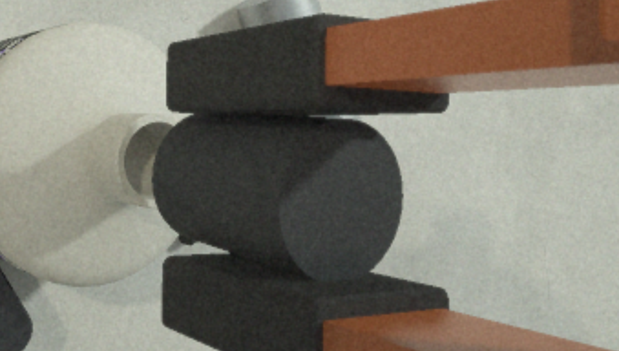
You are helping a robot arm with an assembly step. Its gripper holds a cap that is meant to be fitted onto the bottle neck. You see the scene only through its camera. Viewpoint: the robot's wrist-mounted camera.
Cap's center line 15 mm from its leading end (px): x=267, y=187
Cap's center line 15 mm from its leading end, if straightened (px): x=266, y=183
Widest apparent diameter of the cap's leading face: 130 px
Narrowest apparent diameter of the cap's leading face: 106 px
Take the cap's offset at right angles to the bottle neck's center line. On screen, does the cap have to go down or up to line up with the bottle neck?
Up
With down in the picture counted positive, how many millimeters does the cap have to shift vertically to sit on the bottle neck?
-1 mm
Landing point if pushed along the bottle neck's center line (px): x=154, y=168
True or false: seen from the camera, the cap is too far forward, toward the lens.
True
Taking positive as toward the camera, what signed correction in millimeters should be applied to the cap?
-1 mm
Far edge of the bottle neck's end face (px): x=198, y=166
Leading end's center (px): x=206, y=175
